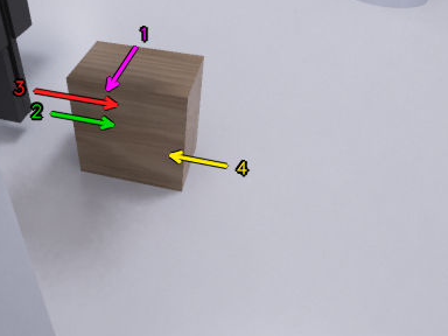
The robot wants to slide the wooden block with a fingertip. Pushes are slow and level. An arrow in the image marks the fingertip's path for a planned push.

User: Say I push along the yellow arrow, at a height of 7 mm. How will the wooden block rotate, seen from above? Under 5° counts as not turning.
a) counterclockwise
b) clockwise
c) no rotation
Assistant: c
